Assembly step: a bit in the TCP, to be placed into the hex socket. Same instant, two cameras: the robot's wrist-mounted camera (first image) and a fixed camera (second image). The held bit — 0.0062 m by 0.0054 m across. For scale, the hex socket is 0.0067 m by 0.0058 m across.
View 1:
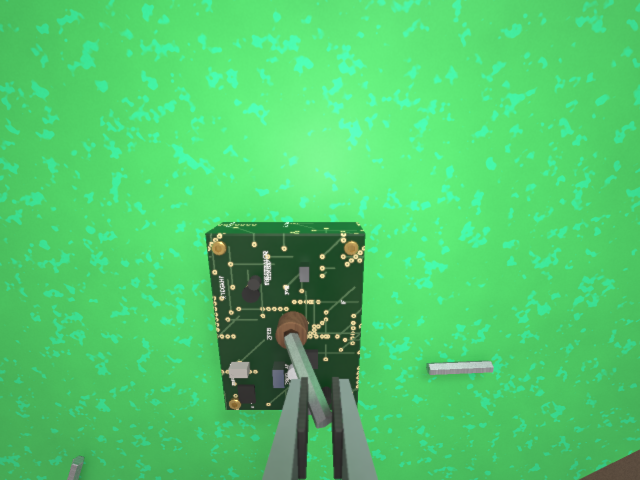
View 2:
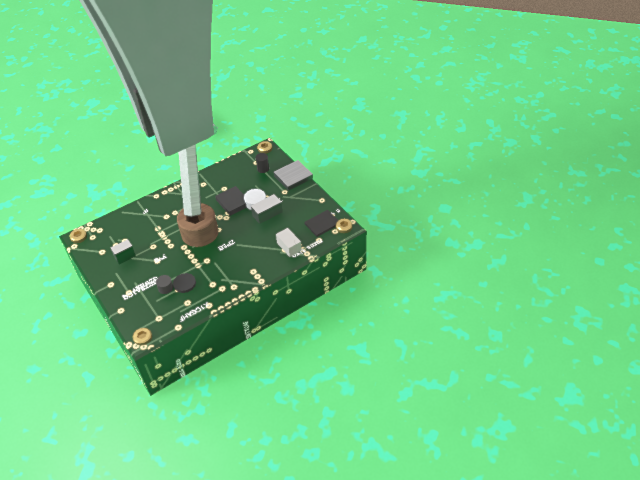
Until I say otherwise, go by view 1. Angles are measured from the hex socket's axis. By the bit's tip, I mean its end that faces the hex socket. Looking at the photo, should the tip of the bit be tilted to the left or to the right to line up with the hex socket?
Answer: To the right.

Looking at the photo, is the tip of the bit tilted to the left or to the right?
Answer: To the left.

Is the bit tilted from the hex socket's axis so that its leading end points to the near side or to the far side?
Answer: near side

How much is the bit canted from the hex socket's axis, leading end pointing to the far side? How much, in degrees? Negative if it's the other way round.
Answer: -14

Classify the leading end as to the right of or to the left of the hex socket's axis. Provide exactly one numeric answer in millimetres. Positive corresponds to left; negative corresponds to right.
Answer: 0

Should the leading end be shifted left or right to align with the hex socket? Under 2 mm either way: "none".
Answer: none

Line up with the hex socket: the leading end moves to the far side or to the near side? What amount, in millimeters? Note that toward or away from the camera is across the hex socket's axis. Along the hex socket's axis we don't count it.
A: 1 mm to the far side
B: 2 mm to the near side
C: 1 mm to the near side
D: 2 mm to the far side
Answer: A

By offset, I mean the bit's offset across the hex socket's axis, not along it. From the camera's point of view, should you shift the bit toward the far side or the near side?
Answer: The far side
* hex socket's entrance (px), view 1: x=291, y=336
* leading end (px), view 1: x=290, y=337
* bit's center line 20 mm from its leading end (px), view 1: x=309, y=383
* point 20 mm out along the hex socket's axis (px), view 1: x=285, y=373
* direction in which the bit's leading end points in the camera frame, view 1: [-0.39, -0.52, 0.76]
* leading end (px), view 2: x=193, y=214
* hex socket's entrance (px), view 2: x=195, y=215
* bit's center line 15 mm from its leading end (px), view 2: x=189, y=170
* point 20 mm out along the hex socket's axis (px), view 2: x=184, y=171
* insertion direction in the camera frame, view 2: [0.03, 0.67, 0.74]
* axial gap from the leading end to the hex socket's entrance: 1 mm
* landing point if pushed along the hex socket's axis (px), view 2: x=193, y=217
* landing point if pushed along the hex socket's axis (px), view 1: x=291, y=335

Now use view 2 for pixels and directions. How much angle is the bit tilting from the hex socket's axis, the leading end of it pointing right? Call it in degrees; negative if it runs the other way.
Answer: -9
